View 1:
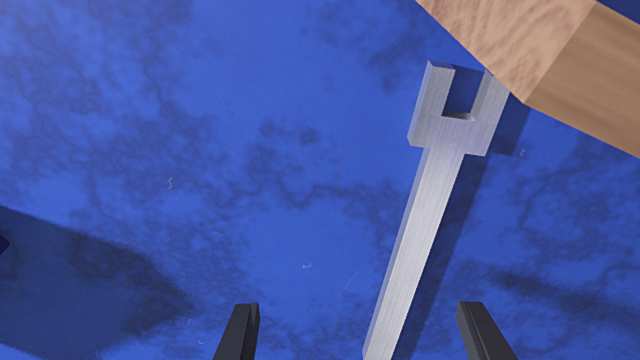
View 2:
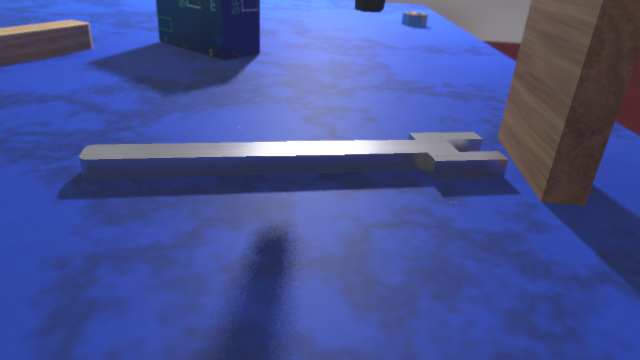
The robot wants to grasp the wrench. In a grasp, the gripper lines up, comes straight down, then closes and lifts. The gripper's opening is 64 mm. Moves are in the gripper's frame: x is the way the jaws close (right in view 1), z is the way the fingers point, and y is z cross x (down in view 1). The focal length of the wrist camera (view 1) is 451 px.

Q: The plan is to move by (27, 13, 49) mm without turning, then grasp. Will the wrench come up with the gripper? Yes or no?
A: No

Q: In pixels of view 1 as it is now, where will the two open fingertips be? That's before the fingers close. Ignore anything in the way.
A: (338, 244) and (487, 243)

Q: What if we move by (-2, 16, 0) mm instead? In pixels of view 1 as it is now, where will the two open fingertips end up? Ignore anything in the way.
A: (256, 343) and (443, 342)

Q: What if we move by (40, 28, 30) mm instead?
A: (369, 302) and (524, 300)

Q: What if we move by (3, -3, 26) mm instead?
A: (275, 250) and (448, 248)

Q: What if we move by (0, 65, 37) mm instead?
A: (281, 350) and (417, 348)

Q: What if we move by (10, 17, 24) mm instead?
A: (295, 293) and (459, 292)

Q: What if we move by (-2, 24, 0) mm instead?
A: (259, 359) and (440, 358)

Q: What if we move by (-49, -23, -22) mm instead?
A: (54, 313) and (301, 311)
